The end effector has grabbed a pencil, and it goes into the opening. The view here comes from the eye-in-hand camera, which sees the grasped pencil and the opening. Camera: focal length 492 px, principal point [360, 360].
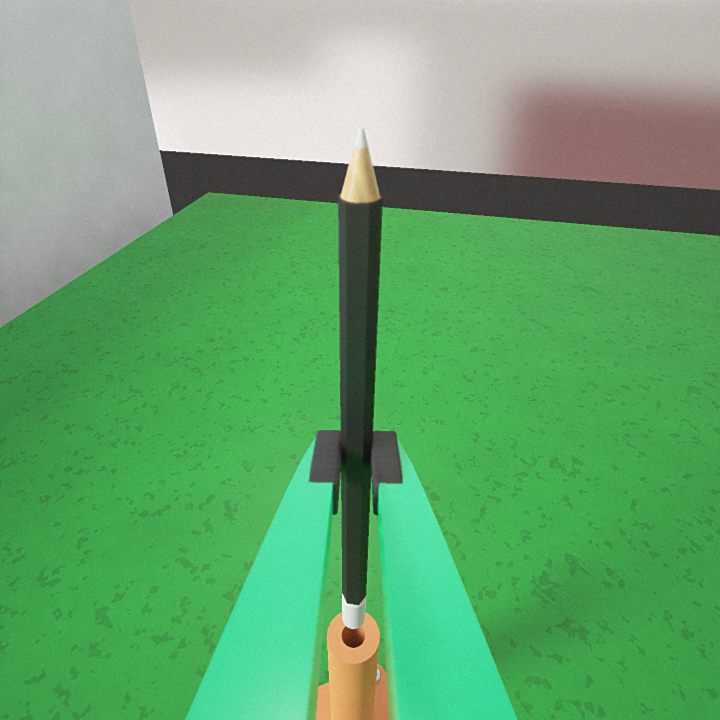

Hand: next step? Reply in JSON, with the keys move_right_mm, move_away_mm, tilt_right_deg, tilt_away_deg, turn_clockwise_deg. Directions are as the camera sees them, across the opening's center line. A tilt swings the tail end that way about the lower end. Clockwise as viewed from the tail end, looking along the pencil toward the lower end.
{"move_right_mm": 0.0, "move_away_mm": 0.0, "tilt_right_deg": 0, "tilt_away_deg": 0, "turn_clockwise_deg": 0}
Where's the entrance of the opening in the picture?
[353, 635]
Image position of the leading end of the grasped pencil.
[353, 618]
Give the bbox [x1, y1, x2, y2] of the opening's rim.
[341, 623, 365, 647]
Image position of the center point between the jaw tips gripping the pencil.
[356, 443]
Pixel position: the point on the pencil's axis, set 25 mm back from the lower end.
[354, 576]
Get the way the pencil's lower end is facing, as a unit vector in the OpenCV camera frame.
[-0.02, 0.81, 0.58]
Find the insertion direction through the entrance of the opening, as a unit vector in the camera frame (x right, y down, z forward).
[-0.01, 0.81, 0.58]
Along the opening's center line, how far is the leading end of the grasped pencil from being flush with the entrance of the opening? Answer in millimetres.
11 mm
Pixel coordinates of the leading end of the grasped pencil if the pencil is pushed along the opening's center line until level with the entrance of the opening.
[353, 635]
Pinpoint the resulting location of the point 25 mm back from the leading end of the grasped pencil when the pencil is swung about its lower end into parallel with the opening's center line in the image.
[354, 576]
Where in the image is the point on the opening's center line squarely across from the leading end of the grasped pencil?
[353, 618]
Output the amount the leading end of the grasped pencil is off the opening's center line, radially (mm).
0
